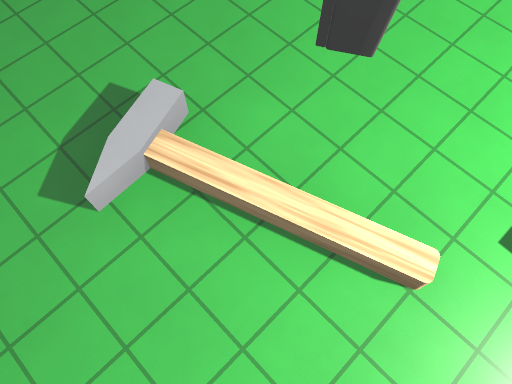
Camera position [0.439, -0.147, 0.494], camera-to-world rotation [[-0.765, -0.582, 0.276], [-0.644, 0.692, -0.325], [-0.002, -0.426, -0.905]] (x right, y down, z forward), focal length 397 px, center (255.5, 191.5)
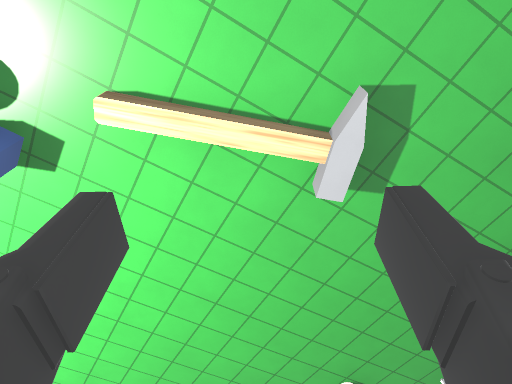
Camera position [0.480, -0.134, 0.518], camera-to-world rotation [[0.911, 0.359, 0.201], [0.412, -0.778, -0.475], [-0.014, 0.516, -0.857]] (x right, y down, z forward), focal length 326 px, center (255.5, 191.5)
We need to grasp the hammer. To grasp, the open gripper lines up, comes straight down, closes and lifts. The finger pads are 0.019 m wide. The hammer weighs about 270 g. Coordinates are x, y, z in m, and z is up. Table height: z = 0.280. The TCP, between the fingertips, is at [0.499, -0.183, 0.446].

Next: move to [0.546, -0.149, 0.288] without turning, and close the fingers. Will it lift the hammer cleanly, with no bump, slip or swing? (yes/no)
no

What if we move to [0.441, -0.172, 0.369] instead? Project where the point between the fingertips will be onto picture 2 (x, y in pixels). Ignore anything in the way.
[138, 47]

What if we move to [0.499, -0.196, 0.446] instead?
[231, 251]

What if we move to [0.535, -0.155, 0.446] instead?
[422, 187]

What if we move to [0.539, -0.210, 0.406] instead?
[310, 243]
